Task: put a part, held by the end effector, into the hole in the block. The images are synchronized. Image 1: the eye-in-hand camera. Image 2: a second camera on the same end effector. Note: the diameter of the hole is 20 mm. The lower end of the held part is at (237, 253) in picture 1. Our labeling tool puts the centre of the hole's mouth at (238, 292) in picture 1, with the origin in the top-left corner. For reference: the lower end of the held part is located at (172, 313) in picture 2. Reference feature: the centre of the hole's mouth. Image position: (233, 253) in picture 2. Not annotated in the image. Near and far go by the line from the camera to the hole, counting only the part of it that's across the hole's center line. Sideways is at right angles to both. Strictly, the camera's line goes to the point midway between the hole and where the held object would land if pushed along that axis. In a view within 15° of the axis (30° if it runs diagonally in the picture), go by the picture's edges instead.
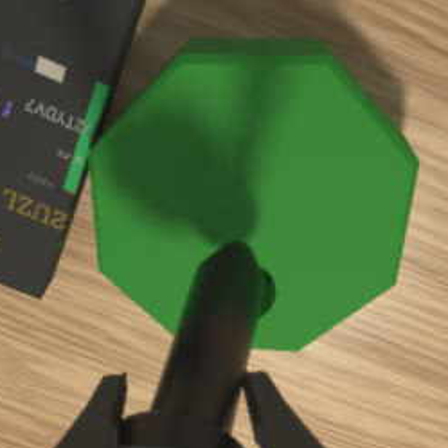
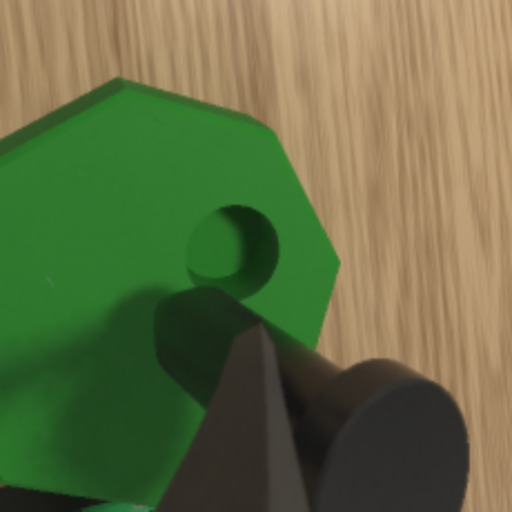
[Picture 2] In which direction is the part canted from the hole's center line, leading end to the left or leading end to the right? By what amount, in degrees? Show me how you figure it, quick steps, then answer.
Leading end at (172, 313)
50 mm back along its center line: (334, 440)
If it were straight, that would be at (230, 468)
The difference has a component of 106.4 px to the right
At about 7.78 px/mm, that's 106.4 / 7.78 = 13.7 mm
Its back end leans asin(13.7 / 50) = 16° that way, so its leading end points to the left
Answer: left, 16°
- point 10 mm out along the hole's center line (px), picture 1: (236, 311)
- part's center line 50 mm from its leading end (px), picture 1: (189, 425)
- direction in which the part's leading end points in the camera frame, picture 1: [0.25, -0.73, 0.64]
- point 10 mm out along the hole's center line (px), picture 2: (244, 270)
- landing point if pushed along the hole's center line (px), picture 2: (166, 297)
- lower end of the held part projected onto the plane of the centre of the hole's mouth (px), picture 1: (239, 238)
